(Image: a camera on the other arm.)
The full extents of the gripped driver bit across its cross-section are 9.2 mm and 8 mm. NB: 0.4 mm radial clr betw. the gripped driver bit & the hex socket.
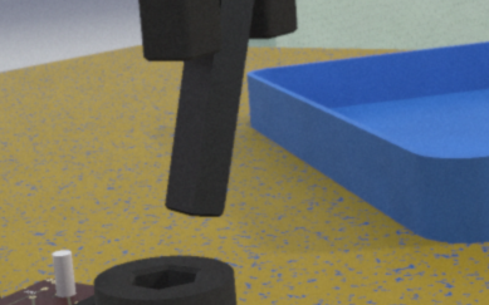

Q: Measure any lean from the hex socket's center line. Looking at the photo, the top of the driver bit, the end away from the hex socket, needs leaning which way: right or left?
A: left
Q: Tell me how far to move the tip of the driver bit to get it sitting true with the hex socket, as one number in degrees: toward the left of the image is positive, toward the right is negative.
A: -12°
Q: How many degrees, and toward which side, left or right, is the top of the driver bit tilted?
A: 12 degrees, right
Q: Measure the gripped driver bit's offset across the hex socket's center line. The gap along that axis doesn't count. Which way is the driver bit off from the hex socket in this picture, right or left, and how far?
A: Right, 5 mm
